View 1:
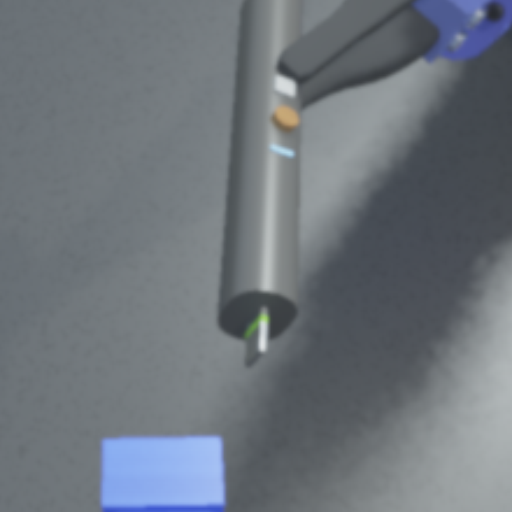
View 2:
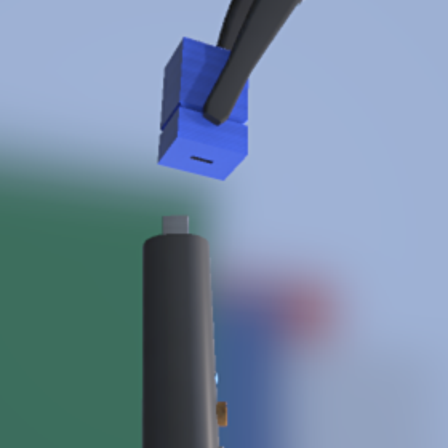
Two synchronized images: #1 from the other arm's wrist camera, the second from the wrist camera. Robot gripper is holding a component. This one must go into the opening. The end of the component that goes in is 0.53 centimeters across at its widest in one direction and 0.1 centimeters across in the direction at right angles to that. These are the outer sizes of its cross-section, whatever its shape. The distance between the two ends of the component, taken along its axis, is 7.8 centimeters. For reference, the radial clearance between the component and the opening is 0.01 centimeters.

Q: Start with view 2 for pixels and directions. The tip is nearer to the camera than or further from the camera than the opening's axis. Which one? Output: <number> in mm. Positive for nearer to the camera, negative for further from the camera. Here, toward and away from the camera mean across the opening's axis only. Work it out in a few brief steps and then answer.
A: View 2: tip at [175, 216], opening at [201, 159]
View 1: tip at [255, 358], opening at [162, 476]
Let g be the gap along the axis, d the offset away from view 2's camera, and s the offset to the right in view 2
s ≈ -5.2 mm
In view 2 it looks 11.6 mm out along the axis: 0.85 g + 0.53 d + 0.01 s = 11.6
In view 1 it looks 13.2 mm across the axis (right is positive): -0.93 d + 0.36 s = 13.2
Solving: g = 23.8 mm, d = -16.2 mm
=> 16.2

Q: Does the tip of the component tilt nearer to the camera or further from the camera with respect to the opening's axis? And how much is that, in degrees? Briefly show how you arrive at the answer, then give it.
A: Tip at [175, 216]
30 mm back along its center line: [178, 355]
If it were straight, that would be at [167, 360]
The difference has a component of 4.4 px nearer to the camera
At about 1.61 px/mm, that's 4.4 / 1.61 = 2.7 mm
Its tail end leans asin(2.7 / 30) = 5° that way, so its tip points further from the camera
=> Further, 5°

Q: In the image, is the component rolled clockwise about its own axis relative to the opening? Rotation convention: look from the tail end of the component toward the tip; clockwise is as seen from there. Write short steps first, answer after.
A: Across its tip, its midline runs from [162, 217] to [188, 216]
Matched to the opening, that would run from [163, 214] to [187, 219]
So it's rolled about 22° anticlockwise
=> No

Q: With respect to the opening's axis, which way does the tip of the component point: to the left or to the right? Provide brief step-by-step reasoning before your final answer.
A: Tip at [175, 216]
30 mm back along its center line: [178, 355]
If it were straight, that would be at [167, 360]
The difference has a component of 11.3 px to the right
At about 5.46 px/mm, that's 11.3 / 5.46 = 2.1 mm
Its tail end leans asin(2.1 / 30) = 4° that way, so its tip points to the left
=> Left
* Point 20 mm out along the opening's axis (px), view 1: [160, 338]
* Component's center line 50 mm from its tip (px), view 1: [266, 109]
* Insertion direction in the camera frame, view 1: [0.02, 0.74, -0.68]
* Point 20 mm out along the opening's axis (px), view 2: [198, 236]
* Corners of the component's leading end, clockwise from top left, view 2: [162, 215], [188, 215], [188, 217], [162, 218]
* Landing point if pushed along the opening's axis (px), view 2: [180, 118]

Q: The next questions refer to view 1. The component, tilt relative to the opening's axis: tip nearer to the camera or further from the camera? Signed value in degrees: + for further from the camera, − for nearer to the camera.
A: 1
